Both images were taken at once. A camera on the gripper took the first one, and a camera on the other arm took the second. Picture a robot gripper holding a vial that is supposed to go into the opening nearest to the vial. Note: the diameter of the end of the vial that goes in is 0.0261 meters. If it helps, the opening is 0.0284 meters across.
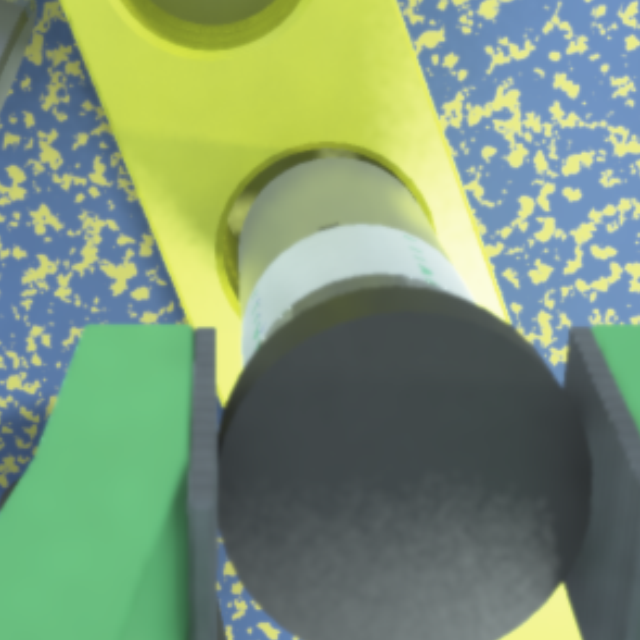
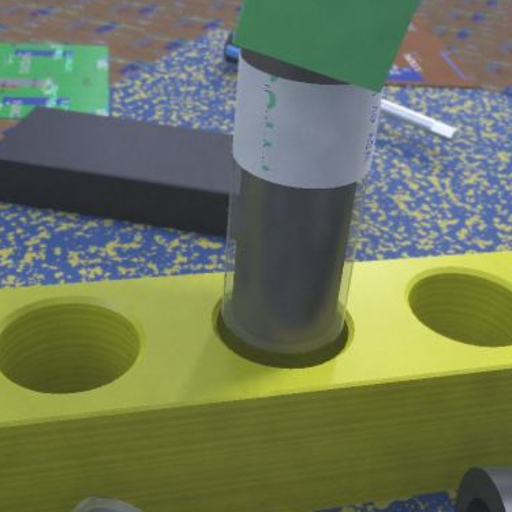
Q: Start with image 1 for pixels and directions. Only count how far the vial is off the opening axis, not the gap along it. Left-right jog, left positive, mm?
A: 1.1 mm
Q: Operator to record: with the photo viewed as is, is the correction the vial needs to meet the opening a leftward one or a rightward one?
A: Leftward
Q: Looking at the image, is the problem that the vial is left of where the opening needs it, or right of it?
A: It's right of it.
